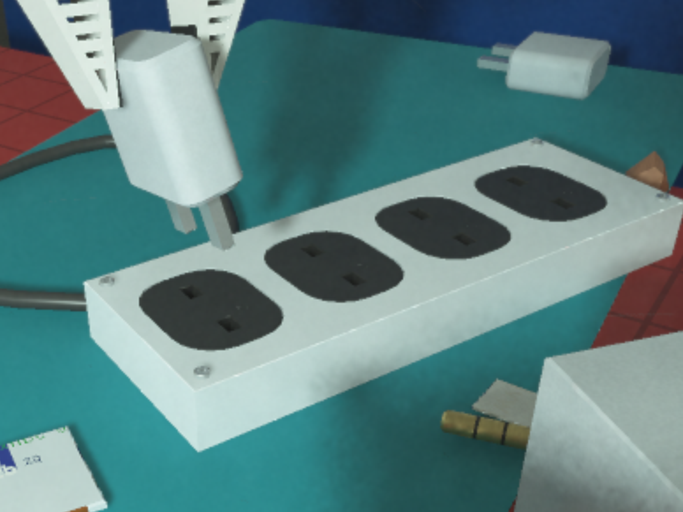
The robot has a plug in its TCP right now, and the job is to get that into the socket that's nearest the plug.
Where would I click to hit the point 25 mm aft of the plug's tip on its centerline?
(177, 157)
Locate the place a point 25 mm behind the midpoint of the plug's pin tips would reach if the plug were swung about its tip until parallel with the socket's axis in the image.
(201, 155)
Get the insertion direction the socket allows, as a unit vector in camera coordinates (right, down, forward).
[0.03, 0.80, 0.59]
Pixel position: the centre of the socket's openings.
(210, 306)
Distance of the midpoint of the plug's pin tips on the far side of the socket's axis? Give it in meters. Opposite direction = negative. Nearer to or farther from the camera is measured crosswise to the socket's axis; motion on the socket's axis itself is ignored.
0.0008
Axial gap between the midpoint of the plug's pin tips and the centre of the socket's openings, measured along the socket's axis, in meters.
0.0228 m
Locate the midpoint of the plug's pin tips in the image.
(204, 237)
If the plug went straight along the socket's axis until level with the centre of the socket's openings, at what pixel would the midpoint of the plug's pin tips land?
(207, 305)
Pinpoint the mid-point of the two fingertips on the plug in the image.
(151, 99)
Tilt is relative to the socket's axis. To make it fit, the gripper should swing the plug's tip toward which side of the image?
Left
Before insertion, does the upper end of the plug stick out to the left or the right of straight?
left
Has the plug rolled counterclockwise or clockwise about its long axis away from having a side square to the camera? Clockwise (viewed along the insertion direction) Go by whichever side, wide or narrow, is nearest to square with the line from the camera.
Counterclockwise
